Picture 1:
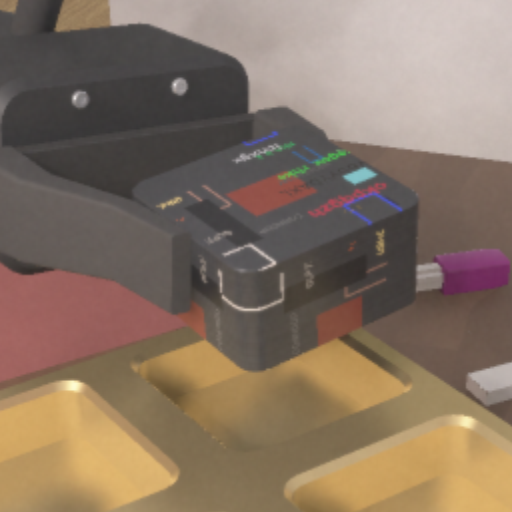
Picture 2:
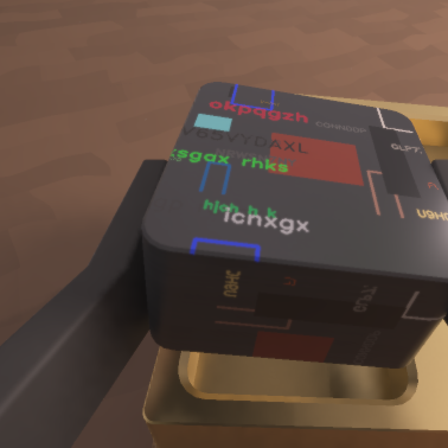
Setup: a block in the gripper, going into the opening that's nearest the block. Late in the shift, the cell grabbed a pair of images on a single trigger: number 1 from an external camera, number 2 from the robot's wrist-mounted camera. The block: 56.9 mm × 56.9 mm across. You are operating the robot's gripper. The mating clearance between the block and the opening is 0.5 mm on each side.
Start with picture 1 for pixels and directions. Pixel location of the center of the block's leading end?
(278, 292)
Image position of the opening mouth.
(269, 371)
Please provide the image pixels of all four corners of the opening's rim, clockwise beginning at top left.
(129, 359), (293, 303), (414, 384), (241, 453)
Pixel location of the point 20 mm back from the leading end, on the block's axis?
(274, 228)
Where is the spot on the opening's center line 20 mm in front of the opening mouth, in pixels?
(269, 309)
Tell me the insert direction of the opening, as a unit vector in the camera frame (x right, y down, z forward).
[0.02, 0.78, 0.62]
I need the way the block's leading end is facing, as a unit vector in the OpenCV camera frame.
[0.07, 0.72, 0.69]
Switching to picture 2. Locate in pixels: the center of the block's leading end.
(288, 250)
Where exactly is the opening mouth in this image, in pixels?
(300, 289)
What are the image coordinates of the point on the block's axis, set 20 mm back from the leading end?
(303, 194)
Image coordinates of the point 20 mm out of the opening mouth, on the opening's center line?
(307, 247)
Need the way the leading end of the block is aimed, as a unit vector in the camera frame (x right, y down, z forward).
[-0.19, 0.78, 0.59]
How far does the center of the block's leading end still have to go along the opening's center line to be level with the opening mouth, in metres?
0.022 m
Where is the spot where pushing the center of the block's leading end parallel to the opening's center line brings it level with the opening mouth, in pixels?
(282, 297)
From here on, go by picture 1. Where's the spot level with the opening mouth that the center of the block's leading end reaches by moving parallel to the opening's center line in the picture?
(278, 361)
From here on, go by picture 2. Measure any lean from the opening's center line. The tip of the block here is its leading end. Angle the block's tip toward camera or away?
away
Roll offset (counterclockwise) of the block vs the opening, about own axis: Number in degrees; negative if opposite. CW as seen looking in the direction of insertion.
0
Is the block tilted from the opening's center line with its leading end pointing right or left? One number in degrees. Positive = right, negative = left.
-5
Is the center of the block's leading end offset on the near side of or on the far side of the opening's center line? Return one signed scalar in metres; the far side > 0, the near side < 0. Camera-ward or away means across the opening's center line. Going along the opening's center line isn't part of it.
-0.004
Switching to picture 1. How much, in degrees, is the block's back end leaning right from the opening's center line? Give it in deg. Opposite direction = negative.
-2
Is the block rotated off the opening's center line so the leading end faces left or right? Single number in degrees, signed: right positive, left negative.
2
